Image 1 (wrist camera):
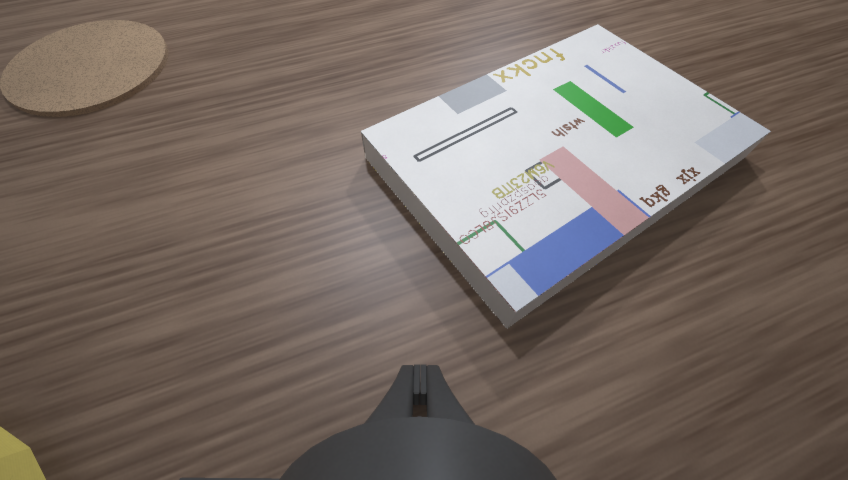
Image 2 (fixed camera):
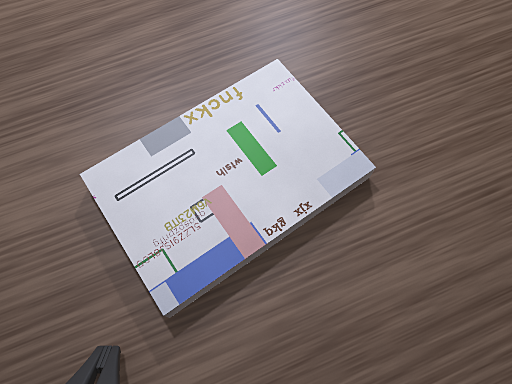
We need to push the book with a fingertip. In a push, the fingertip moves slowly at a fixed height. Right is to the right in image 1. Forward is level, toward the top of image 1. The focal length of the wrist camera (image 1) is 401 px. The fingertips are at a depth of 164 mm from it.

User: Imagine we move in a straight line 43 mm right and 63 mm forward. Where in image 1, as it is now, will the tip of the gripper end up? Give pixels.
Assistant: [507, 239]

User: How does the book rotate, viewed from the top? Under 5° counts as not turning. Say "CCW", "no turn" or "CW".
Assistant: no turn

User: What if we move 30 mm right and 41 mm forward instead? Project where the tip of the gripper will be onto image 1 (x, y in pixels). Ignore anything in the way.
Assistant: [484, 279]
